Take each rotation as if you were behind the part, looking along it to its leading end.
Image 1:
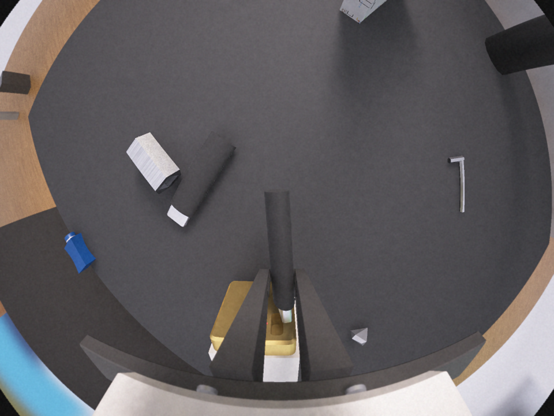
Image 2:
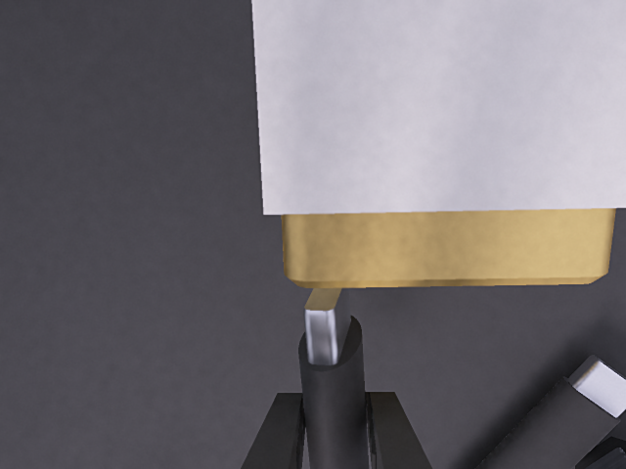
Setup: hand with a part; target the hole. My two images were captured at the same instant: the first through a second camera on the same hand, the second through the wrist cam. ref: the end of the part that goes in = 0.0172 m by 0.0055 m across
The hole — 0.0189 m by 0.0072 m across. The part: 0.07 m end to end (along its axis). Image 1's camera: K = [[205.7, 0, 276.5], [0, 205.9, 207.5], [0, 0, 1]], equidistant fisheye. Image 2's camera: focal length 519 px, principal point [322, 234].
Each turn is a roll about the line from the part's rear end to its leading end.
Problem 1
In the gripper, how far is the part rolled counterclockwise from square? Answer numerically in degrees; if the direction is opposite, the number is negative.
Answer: 11

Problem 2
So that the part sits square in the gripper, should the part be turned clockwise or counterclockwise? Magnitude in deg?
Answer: Clockwise, 11 degrees
